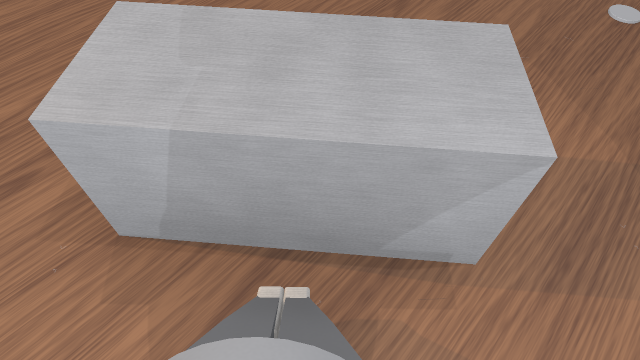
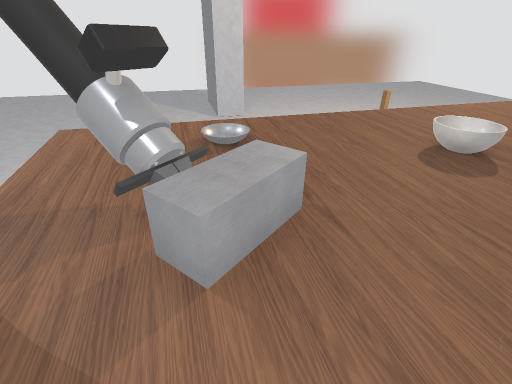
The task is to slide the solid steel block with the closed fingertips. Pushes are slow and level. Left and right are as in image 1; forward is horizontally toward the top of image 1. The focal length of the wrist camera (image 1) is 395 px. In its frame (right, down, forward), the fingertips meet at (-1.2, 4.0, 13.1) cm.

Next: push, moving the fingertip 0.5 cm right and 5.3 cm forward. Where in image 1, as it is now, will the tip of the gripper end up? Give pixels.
(304, 175)

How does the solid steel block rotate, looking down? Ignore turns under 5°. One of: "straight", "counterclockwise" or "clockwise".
straight
